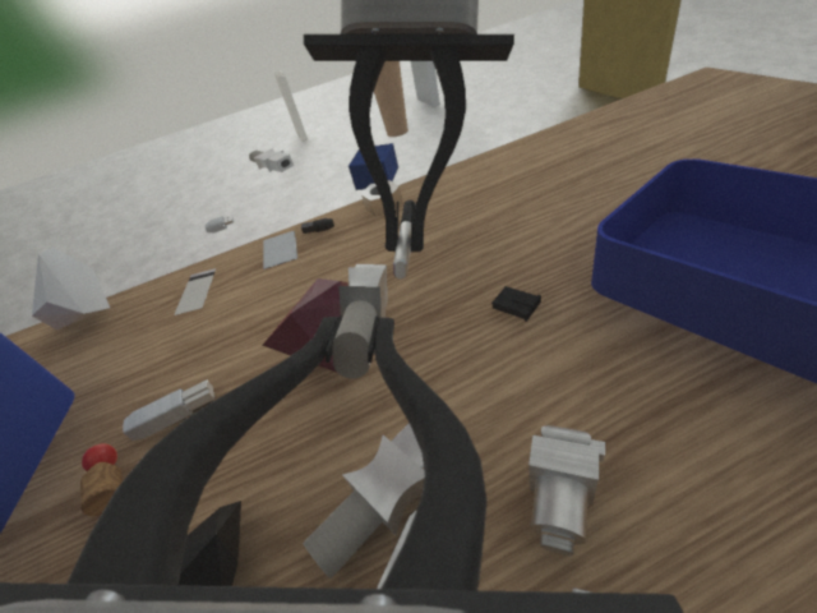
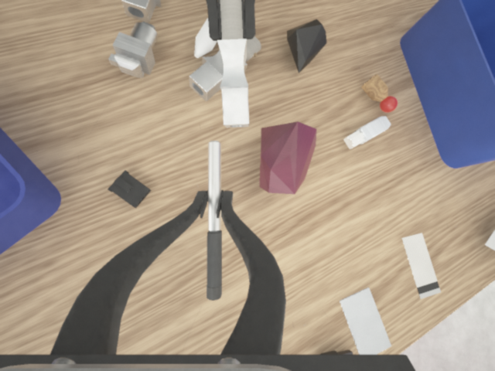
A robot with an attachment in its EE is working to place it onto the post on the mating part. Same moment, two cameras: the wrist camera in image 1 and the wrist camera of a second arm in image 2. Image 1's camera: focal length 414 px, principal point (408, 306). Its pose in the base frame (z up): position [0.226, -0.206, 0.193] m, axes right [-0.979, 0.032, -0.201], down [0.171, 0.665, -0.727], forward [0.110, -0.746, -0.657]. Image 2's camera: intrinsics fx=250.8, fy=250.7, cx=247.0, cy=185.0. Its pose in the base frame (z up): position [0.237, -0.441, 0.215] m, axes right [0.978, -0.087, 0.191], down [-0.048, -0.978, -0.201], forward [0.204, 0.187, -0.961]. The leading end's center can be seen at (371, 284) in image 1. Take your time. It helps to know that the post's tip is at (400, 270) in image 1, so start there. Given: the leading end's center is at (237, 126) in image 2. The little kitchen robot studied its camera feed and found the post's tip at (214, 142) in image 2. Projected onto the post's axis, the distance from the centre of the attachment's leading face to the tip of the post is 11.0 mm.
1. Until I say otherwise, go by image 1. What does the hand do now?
Swing the attachment's tail end 10° farther from the camera, pivoting on its leading end. Move the attachment 13.1 mm right and 5.6 mm closer to the camera. Then slide it straight on.

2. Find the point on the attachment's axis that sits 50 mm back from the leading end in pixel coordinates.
(359, 325)

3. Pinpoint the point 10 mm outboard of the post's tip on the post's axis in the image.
(398, 279)

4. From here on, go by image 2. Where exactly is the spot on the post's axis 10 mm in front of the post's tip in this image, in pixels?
(214, 126)

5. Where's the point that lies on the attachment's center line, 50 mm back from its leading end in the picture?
(233, 43)

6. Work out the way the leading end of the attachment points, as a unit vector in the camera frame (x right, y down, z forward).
[0.04, 0.99, 0.15]

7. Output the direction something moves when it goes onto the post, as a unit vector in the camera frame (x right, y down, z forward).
[0.00, 1.00, -0.02]

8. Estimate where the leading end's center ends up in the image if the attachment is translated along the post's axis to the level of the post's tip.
(236, 142)

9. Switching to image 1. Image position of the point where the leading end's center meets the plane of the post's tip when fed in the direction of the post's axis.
(374, 274)

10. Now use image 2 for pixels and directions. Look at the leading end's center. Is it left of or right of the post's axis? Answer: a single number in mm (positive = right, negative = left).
14.2

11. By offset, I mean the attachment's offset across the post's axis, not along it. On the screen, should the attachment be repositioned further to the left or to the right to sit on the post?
It should be repositioned further to the left.

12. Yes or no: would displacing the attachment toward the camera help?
Yes
